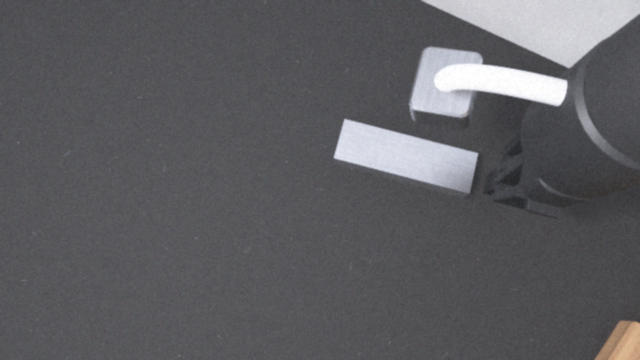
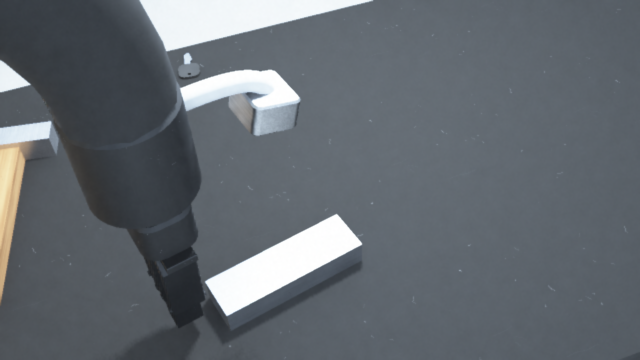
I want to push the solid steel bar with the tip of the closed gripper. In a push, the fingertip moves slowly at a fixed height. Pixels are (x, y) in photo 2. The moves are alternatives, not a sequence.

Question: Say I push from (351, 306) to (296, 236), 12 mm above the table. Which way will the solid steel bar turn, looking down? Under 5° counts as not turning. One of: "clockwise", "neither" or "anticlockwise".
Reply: anticlockwise

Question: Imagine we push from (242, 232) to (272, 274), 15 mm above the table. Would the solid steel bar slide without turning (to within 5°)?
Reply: No.

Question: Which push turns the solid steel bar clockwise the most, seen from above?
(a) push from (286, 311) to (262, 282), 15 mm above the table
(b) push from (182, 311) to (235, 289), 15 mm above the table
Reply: (a)

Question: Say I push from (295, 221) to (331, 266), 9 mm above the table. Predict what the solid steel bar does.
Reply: It slides, and turns clockwise by about 35° (seen from above).

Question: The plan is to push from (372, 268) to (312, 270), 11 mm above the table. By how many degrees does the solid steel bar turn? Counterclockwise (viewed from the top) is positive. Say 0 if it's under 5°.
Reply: 12

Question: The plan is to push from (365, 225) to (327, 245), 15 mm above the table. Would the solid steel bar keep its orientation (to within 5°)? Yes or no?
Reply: Yes

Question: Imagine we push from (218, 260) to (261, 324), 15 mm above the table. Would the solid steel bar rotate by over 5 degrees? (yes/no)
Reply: yes

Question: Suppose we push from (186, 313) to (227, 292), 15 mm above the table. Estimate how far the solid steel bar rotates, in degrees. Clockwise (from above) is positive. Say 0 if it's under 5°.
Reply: 0

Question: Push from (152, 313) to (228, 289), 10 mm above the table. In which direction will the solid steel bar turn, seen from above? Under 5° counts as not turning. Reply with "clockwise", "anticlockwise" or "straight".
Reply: straight

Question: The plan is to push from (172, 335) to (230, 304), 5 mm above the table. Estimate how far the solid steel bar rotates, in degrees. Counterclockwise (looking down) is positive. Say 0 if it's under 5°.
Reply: 0
